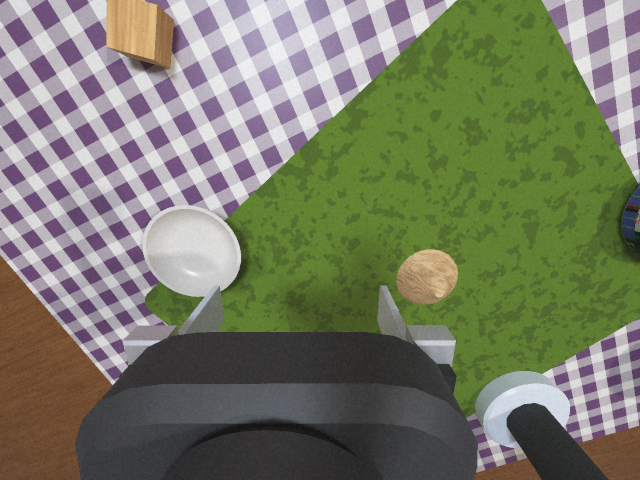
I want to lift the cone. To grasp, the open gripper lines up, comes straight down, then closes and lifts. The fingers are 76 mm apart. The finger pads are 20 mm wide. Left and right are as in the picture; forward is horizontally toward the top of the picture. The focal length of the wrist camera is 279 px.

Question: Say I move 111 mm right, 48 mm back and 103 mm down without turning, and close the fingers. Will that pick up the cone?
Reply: No.

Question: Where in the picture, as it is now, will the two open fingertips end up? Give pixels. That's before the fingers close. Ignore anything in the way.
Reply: [390, 290] and [476, 290]
